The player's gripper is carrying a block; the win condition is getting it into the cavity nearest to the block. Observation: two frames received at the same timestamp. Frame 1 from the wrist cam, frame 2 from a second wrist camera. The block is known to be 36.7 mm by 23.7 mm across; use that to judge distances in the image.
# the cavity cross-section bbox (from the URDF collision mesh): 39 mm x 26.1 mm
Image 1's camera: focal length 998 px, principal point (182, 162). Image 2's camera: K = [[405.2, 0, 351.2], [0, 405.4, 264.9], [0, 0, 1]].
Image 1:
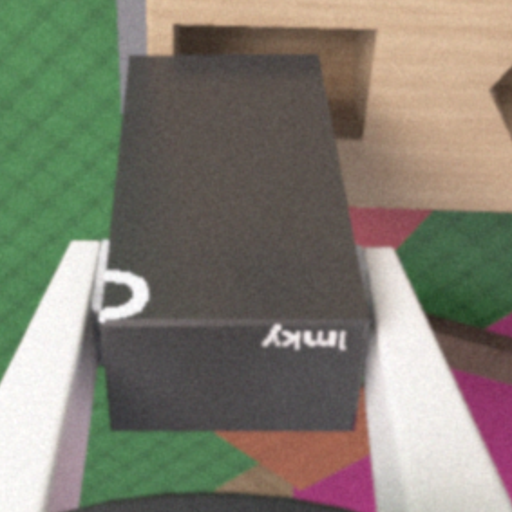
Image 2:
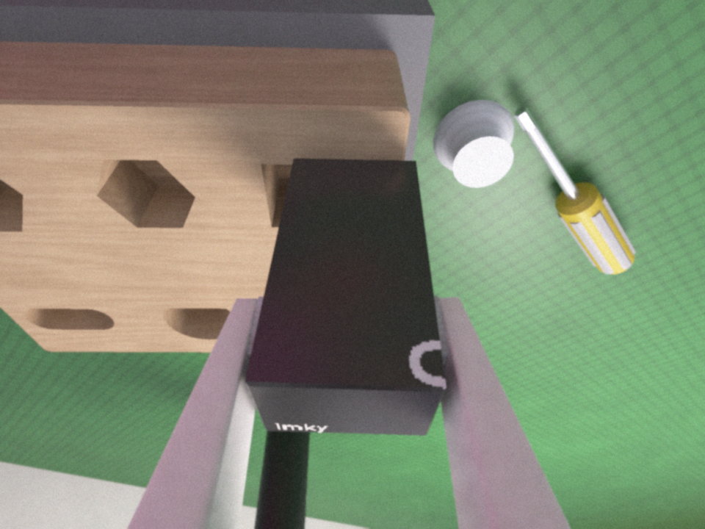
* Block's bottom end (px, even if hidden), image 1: (223, 104)
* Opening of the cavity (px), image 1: (271, 83)
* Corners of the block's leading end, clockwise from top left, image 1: (132, 56), (314, 54), (308, 148), (137, 149)
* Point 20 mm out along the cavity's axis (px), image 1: (273, 142)
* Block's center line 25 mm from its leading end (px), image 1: (225, 178)
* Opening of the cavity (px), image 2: (325, 198)
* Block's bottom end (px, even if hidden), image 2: (354, 189)
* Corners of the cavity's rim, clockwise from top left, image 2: (260, 164), (387, 166), (381, 228), (271, 227)
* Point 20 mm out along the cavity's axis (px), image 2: (323, 241)
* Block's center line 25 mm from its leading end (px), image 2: (352, 245)
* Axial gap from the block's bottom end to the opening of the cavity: 0.09 cm
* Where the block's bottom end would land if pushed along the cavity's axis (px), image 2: (354, 188)
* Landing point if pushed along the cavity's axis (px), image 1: (223, 101)

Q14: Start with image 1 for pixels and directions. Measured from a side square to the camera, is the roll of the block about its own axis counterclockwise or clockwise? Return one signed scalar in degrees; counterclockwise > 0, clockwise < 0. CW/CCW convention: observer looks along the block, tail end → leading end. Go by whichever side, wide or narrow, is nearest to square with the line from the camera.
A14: -2

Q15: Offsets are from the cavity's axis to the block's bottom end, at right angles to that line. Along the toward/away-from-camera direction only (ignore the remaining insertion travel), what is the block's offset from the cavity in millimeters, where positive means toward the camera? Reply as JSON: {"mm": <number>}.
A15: {"mm": -4.1}

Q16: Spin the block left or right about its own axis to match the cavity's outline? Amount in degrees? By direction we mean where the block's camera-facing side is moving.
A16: 1° right

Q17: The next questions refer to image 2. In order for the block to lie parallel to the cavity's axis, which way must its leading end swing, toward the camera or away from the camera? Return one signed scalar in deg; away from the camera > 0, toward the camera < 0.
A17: 1
